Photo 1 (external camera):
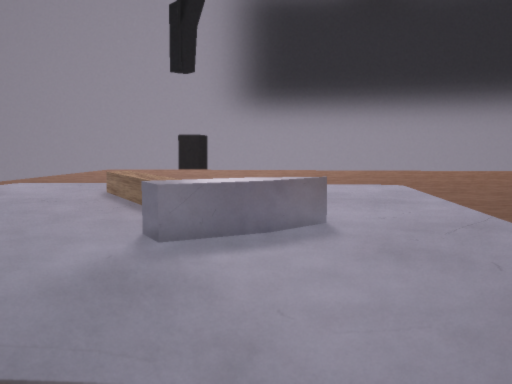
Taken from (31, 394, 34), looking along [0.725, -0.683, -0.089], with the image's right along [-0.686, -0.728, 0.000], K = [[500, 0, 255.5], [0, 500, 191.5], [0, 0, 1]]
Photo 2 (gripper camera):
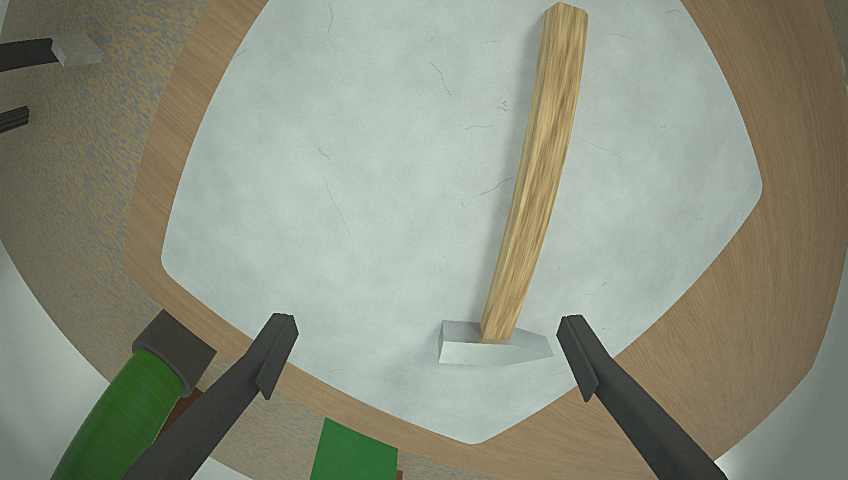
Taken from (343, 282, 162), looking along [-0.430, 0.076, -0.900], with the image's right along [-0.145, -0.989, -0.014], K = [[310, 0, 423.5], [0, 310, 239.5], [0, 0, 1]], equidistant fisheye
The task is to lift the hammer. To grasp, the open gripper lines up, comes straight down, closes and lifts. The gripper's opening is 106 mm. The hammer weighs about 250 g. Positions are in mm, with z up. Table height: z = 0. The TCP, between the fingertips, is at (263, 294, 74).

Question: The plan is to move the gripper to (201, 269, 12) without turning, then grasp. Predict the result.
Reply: It's held firmly, and lifts cleanly.

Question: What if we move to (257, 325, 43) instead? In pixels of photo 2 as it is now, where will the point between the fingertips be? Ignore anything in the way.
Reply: (365, 301)

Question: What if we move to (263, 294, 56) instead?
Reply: (427, 302)

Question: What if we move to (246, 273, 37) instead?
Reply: (474, 300)

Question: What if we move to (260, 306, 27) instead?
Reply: (405, 274)
